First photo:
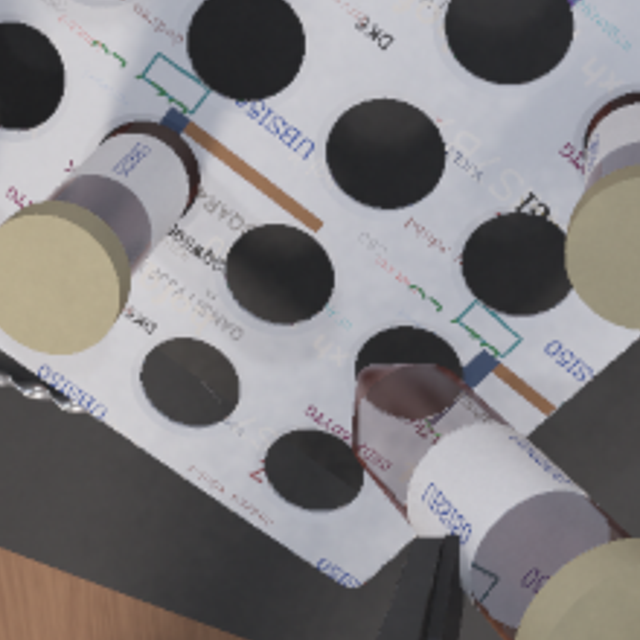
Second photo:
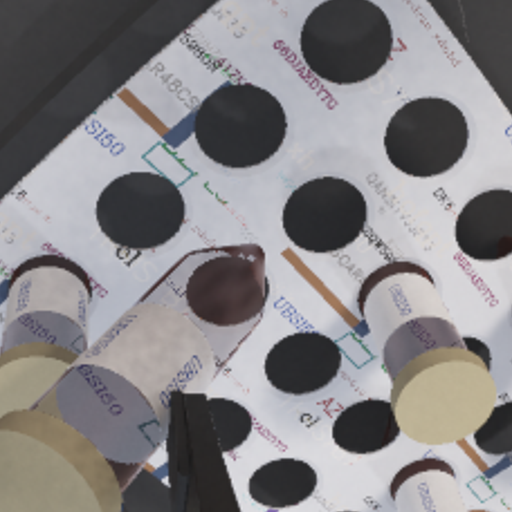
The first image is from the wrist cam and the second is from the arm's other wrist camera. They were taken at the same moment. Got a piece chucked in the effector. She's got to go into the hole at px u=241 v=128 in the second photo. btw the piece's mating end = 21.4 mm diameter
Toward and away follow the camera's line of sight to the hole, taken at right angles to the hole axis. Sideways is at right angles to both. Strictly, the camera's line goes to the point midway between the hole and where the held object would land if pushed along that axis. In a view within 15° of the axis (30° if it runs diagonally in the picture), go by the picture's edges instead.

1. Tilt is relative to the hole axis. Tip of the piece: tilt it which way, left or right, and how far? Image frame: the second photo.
30.1° to the left
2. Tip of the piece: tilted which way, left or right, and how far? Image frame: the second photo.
30.1° to the right
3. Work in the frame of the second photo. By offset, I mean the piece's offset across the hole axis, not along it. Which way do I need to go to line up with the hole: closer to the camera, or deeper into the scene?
Closer to the camera.
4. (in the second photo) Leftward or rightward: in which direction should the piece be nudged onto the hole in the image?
Rightward
